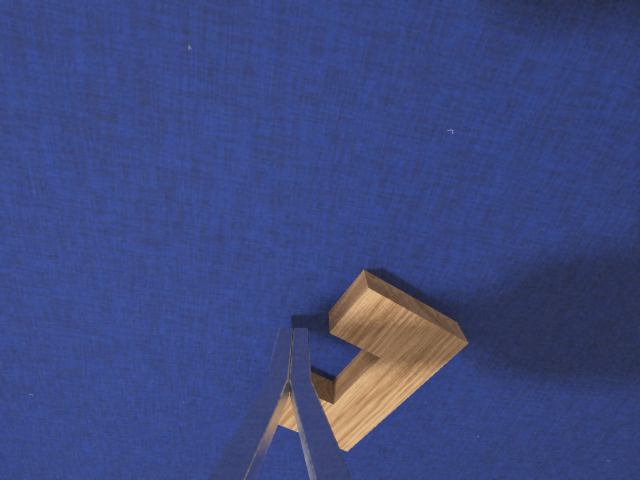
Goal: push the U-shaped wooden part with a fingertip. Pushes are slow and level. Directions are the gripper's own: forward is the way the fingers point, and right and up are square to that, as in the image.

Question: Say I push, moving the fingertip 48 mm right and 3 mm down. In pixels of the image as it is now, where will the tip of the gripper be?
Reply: (394, 341)

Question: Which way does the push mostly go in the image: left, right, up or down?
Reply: right

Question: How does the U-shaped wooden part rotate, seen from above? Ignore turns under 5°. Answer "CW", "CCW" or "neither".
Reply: CW

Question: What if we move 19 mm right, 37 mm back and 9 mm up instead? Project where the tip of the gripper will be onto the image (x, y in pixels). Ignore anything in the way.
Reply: (339, 389)

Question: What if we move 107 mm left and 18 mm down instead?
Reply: (77, 364)
